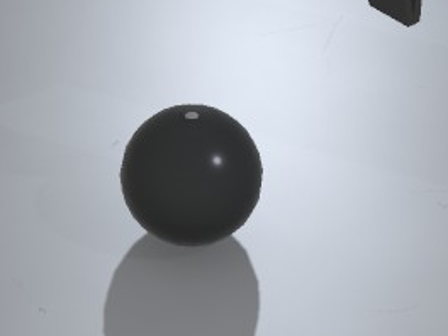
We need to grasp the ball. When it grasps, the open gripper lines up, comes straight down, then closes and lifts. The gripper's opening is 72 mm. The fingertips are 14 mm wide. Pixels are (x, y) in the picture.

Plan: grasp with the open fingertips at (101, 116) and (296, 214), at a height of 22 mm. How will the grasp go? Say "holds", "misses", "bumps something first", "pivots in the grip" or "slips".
holds
